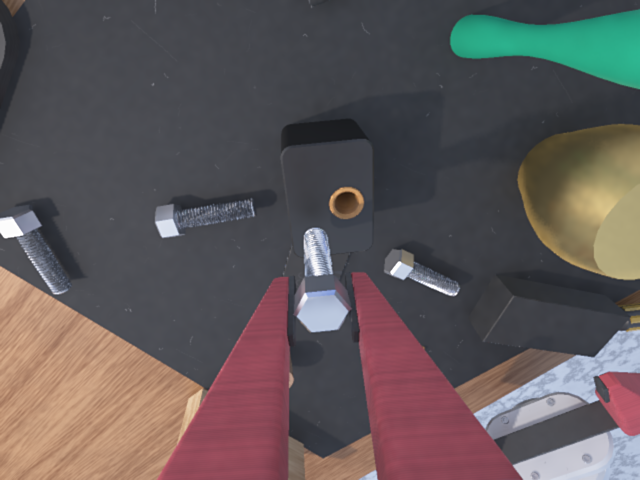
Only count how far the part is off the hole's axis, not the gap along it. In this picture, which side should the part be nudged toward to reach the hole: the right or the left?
It should be nudged toward the right.
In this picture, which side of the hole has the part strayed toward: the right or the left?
It has strayed toward the left.
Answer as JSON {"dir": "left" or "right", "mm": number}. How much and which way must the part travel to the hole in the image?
{"dir": "right", "mm": 20}
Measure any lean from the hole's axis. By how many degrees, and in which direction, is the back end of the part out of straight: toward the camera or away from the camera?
2°, toward the camera
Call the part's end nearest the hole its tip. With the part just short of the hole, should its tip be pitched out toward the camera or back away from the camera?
Out toward the camera
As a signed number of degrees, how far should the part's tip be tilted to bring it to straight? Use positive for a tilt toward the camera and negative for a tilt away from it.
+2°
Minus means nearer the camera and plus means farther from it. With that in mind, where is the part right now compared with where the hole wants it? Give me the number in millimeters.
+8 mm
